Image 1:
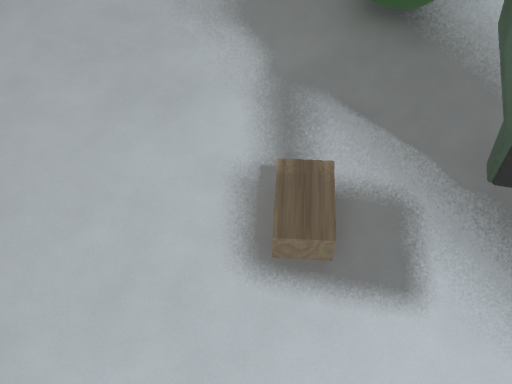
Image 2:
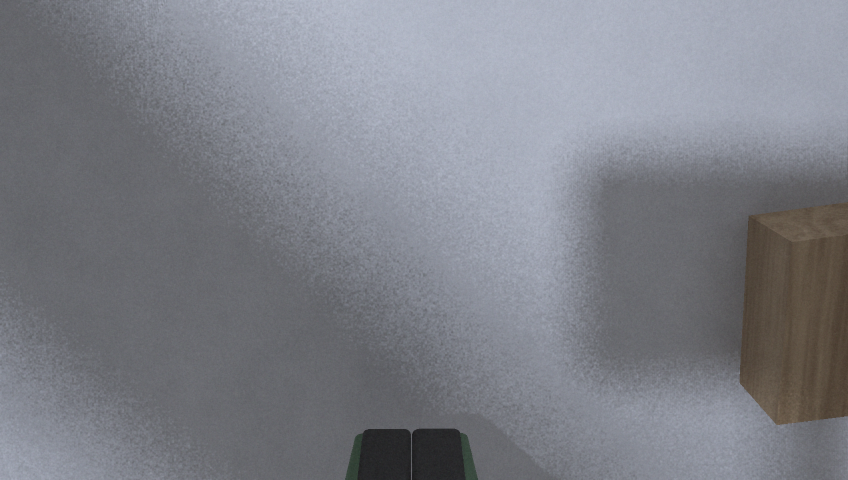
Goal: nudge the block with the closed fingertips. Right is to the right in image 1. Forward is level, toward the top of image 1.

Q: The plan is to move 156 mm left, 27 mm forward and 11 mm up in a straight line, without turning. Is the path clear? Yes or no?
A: Yes
